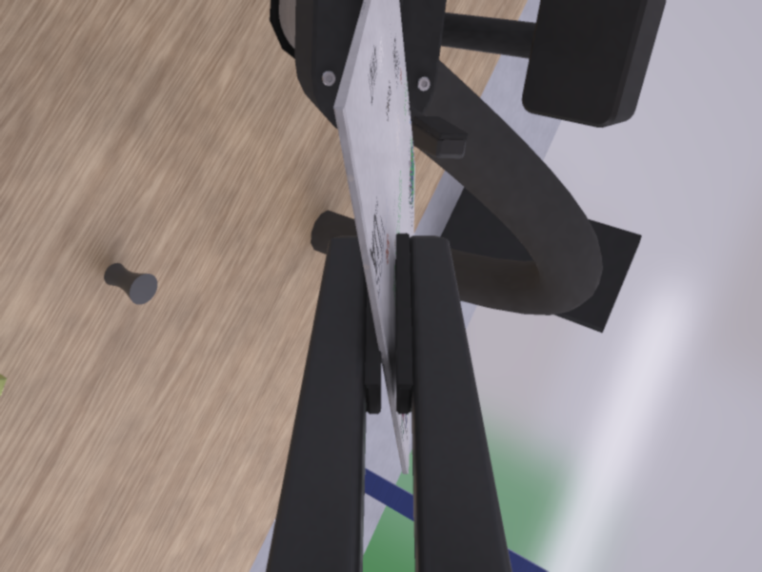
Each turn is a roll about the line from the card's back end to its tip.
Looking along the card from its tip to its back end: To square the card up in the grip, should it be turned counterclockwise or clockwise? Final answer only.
Counterclockwise

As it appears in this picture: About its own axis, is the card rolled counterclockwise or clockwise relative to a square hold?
Counterclockwise

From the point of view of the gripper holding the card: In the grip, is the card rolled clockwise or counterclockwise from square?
Counterclockwise

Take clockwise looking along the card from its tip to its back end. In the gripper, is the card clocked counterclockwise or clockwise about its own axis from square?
Clockwise
